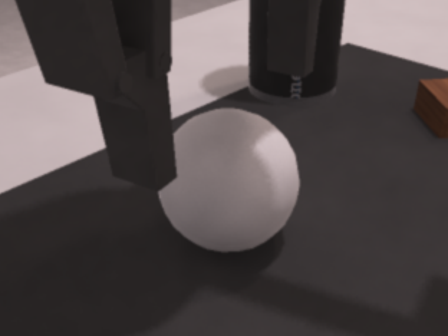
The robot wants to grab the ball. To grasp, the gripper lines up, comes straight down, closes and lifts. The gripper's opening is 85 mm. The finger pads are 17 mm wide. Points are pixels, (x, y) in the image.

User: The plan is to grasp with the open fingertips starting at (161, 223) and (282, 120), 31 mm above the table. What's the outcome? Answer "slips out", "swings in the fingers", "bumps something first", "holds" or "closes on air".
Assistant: holds
